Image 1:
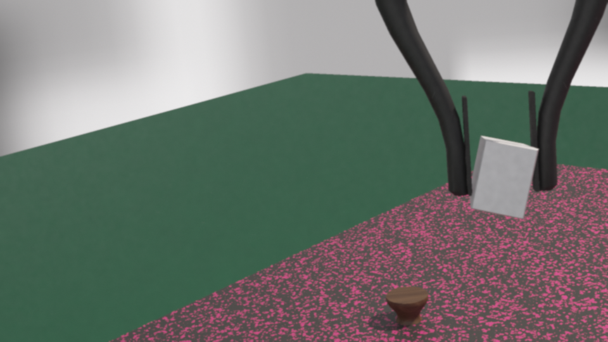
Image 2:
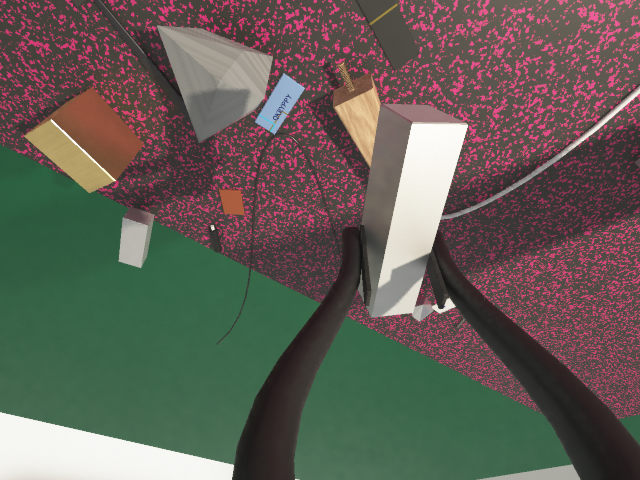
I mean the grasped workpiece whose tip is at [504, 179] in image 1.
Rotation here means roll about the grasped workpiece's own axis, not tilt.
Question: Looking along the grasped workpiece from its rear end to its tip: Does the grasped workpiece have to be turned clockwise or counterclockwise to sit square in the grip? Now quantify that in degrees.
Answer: 15 degrees clockwise

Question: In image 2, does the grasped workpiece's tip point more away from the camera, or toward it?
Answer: away
